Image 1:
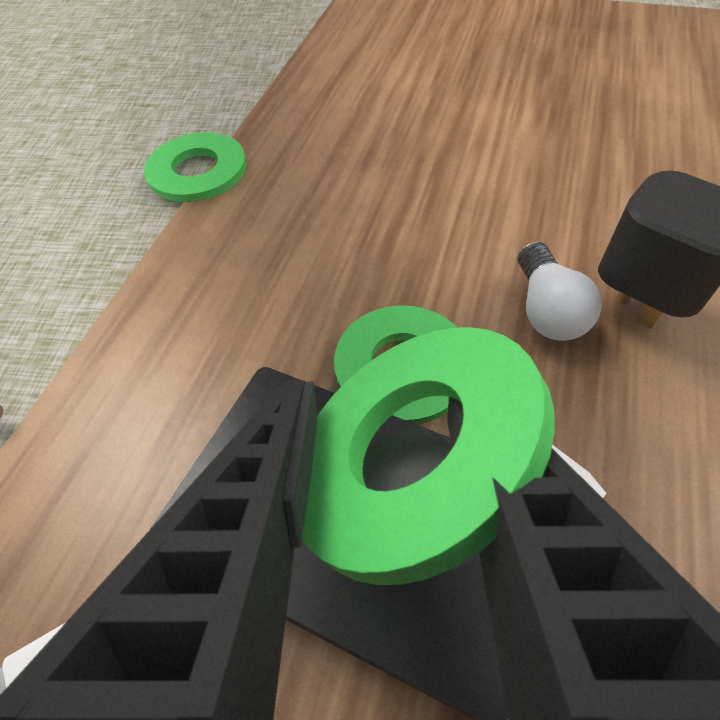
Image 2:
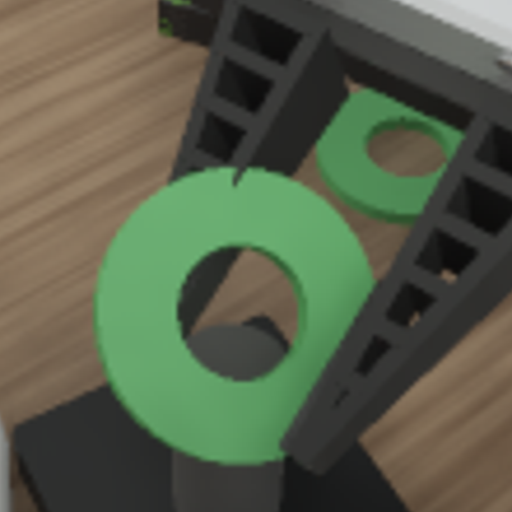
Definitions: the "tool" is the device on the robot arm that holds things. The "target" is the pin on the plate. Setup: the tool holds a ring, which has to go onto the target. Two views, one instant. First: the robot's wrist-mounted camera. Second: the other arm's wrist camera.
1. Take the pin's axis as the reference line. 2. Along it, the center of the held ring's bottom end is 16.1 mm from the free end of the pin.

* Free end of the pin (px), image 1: (412, 476)
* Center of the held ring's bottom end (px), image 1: (416, 447)
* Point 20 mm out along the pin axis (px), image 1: (416, 431)
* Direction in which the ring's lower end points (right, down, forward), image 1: [0.56, 0.65, 0.52]
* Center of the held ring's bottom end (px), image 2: (235, 314)
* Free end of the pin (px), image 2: (230, 372)
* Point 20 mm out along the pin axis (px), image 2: (232, 303)
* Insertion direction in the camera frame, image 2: [-0.03, 0.70, 0.72]
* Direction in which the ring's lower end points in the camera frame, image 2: [-0.31, 0.21, 0.93]
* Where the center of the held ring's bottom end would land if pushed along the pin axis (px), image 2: (233, 369)
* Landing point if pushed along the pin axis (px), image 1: (413, 481)
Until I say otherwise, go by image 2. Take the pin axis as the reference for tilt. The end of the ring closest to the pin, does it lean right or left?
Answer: It leans left.
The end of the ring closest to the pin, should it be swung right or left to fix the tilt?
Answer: It should be swung right.
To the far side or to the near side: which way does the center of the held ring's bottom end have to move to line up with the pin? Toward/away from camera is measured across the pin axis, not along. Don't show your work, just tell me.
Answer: Near side
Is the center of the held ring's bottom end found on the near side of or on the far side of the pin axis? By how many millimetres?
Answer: 0.8 mm to the far side
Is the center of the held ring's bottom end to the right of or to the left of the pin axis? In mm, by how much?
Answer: 0.5 mm right
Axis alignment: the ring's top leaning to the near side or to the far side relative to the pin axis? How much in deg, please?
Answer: 31° to the near side
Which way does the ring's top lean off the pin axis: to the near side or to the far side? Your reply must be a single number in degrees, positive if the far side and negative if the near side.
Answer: -31
